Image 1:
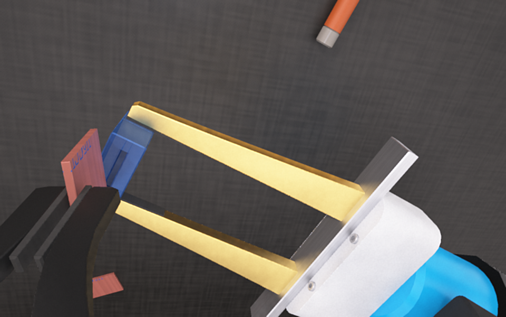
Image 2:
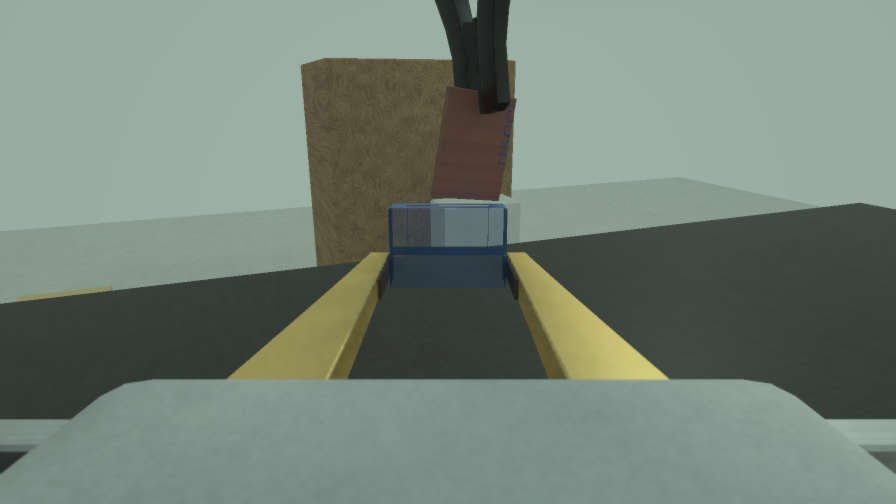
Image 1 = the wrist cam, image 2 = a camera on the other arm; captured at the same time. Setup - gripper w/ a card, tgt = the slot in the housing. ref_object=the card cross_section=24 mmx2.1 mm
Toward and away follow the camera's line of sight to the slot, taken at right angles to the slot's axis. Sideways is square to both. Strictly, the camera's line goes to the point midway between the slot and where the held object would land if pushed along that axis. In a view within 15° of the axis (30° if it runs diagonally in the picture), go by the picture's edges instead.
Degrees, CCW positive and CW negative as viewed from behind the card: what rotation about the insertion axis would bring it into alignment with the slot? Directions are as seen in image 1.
-31°
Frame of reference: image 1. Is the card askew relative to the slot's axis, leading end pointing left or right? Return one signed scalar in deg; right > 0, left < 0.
-2
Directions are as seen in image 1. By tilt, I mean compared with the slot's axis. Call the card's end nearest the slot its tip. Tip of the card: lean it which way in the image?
Right
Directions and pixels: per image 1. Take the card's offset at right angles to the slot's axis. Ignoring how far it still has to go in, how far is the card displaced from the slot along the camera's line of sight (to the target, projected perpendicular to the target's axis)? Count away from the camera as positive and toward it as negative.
-5.0 mm
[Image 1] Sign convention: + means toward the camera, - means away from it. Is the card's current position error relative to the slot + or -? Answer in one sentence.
The error is +.
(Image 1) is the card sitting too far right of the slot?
no
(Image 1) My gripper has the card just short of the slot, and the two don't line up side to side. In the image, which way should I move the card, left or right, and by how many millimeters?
Right, 6.0 mm
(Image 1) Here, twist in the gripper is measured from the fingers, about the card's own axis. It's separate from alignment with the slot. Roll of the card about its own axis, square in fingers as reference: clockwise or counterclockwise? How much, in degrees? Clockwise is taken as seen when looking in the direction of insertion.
1° counterclockwise
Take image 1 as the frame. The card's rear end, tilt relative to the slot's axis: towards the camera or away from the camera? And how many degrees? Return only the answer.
9° towards
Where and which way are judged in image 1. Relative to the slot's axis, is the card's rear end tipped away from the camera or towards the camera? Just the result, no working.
towards
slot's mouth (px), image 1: [110, 178]
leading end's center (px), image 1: [99, 161]
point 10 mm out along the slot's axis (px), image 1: [101, 193]
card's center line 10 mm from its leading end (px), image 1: [93, 172]
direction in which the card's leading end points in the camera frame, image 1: [-0.21, -0.34, 0.92]
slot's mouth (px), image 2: [447, 205]
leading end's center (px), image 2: [465, 198]
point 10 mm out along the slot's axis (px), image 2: [447, 172]
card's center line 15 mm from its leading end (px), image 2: [473, 150]
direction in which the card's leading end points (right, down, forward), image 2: [-0.15, 0.96, 0.25]
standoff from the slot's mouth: 1.5 mm
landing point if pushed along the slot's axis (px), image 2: [465, 203]
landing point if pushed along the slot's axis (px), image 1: [100, 160]
